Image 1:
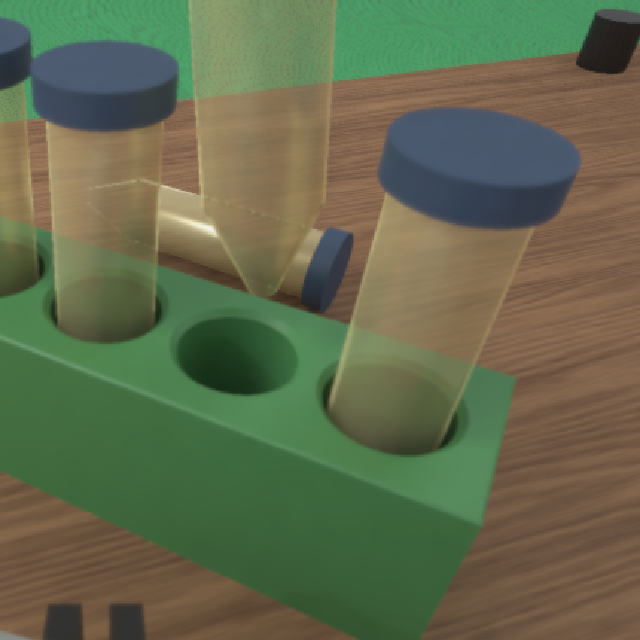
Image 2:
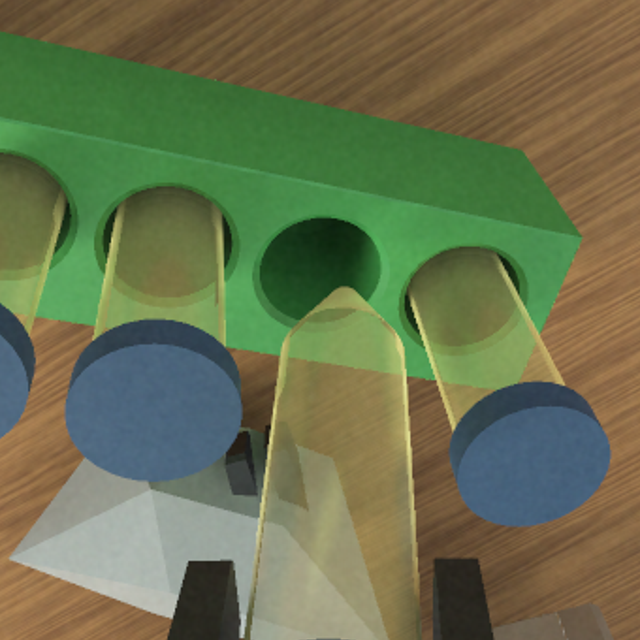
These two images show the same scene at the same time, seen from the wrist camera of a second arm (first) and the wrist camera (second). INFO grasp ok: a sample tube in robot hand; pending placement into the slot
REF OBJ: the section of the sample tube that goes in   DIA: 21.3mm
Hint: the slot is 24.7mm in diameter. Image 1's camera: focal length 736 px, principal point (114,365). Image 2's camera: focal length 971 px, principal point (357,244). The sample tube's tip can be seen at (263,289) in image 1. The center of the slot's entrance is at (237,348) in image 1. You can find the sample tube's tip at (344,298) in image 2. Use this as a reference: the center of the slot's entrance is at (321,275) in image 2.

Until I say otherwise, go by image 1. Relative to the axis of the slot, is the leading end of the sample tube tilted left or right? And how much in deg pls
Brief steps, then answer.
Leading end at (263,289)
30 mm back along its center line: (262,140)
If it were straight, that would be at (287,140)
The difference has a component of 25.4 px left
At about 6.13 px/mm, that's 25.4 / 6.13 = 4.1 mm
Its back end leans asin(4.1 / 30) = 8° that way, so its leading end points right
=> right, 8 degrees
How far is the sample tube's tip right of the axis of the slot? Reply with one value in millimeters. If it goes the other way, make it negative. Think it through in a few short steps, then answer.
Leading end at (263,289), slot at (237,348)
Gap along the axis ≈ 13.4 mm
Pushed straight in, it lands at (254,342)
Its miss has a component of 15.5 px right
Scale that way ≈ 4.99 px/mm
Offset = 15.5 / 4.99 = 3.1 mm
=> 3.1
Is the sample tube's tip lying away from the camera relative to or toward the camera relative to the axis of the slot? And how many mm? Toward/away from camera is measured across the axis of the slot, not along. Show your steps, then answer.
Image 1: leading end at (263,289), slot at (237,348)
Image 2: leading end at (344,298), slot at (321,275)
Let g be the gap along the axis, d the offset away from image 1's camera, and s the offset to the right in image 1
s ≈ 3.1 mm
In image 1 it looks 12.0 mm out along the axis: 0.77 g + 0.64 d - 0.01 s = 12.0
In image 2 it looks 5.1 mm out along the axis: 0.52 g - 0.84 d + 0.12 s = 5.1
Solving: g = 13.4 mm, d = 2.7 mm
=> away, 2.7 mm
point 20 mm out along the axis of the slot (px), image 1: (249,265)
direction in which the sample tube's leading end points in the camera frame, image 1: [0.13, 0.76, 0.64]
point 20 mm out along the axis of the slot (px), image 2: (332,331)
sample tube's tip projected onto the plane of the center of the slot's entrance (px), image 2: (336,263)
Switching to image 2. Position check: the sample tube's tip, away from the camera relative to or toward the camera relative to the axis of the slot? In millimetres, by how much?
toward, 2.1 mm
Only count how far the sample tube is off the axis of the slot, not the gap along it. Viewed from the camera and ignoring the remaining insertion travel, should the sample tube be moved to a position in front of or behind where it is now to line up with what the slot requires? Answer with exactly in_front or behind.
behind
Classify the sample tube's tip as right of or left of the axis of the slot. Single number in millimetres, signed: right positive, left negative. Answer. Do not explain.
3.5
